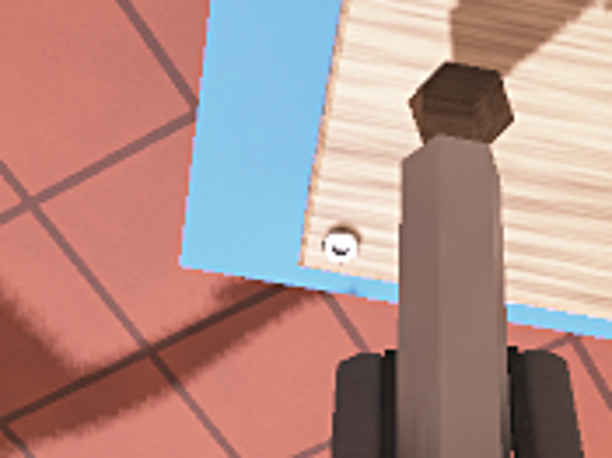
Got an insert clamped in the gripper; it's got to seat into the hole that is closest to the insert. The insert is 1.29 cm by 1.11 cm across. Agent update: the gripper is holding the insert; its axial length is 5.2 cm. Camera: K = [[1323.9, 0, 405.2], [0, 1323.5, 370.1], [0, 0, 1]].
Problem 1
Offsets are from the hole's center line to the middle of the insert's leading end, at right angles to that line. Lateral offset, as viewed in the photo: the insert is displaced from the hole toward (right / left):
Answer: Left
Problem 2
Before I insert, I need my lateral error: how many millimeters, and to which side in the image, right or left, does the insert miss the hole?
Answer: 1.8 mm, left
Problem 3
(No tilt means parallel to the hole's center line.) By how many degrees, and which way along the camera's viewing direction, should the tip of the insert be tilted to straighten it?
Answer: 19° away from the camera
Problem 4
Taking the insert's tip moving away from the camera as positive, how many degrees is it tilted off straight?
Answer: -19°
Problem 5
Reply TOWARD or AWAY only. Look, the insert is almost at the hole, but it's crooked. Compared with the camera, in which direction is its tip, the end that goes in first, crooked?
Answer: TOWARD
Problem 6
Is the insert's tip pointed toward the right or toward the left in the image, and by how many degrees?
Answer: Toward the right, 2°
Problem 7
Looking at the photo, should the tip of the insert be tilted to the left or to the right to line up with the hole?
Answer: To the left.
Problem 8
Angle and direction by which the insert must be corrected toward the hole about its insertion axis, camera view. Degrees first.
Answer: 4° counterclockwise
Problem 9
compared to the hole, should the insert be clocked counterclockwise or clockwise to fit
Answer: counterclockwise
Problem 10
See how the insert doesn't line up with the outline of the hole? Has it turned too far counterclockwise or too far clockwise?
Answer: clockwise
